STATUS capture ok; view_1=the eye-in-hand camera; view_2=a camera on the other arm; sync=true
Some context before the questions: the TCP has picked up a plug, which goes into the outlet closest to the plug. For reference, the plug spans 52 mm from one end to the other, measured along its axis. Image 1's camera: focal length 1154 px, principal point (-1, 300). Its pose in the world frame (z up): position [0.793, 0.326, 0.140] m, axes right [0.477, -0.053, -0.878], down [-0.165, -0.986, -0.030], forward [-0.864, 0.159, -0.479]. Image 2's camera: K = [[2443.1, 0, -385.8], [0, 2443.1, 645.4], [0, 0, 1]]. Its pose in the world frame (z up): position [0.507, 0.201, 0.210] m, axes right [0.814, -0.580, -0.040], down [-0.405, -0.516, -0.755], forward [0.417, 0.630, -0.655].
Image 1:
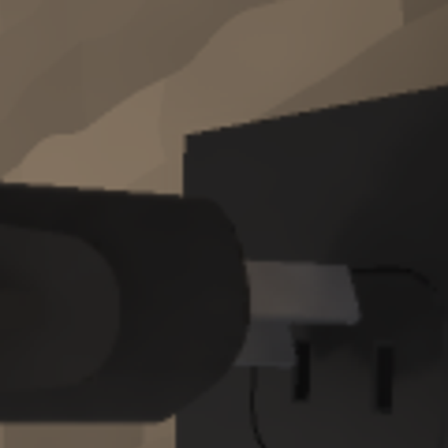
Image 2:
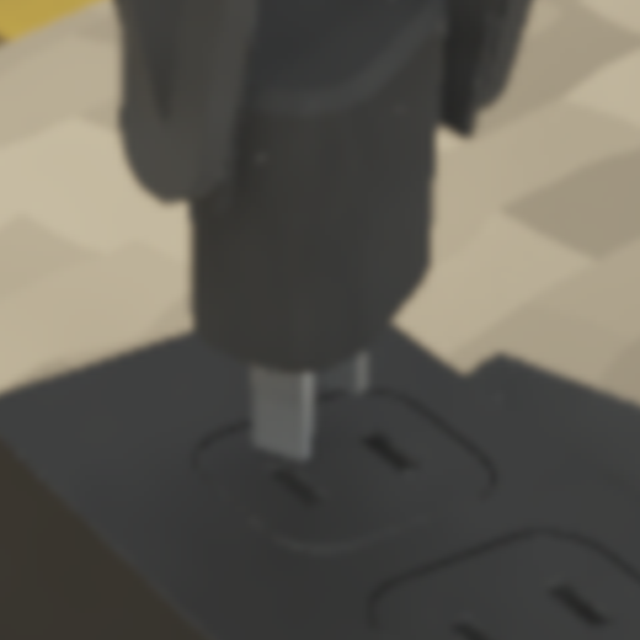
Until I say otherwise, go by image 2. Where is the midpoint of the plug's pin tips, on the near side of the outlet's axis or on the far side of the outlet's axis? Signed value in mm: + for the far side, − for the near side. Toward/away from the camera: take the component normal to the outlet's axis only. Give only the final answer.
4.3
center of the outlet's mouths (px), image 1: (339, 373)

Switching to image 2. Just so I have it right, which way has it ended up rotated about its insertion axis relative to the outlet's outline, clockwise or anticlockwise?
Anticlockwise

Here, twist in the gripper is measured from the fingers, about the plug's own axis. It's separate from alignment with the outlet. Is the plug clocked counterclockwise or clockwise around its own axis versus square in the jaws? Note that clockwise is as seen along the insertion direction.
counterclockwise
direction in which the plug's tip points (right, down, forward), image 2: [0.19, 0.70, 0.69]
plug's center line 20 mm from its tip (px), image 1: (163, 312)
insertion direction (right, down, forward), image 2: [0.04, 0.75, 0.65]
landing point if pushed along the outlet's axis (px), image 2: (305, 438)
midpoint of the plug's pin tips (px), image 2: (308, 418)
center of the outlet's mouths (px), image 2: (343, 466)
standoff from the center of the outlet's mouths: 2.8 mm
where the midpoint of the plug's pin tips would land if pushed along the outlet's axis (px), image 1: (338, 318)

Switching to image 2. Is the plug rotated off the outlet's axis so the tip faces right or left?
right

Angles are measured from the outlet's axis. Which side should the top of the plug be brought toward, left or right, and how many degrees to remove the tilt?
Right, 7°
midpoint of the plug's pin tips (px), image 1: (320, 318)
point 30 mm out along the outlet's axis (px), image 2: (387, 235)
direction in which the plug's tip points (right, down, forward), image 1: [0.94, 0.04, 0.33]

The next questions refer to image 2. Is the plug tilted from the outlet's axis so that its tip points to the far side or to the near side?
far side

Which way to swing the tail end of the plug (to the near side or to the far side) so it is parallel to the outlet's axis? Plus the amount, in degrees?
far side, 6°

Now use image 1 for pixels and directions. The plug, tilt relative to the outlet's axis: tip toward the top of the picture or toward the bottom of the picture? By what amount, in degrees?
down, 1°

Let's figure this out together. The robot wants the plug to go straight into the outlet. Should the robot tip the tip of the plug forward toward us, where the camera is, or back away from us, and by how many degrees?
Back away from us, 9 degrees.

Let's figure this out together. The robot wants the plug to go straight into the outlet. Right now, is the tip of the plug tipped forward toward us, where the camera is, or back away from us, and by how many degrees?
Forward toward us, 9 degrees.

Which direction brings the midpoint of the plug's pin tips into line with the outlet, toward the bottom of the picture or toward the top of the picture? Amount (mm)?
down, 6.3 mm

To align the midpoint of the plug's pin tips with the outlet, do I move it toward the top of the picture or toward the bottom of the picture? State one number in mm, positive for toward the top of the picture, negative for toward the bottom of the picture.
-6.3
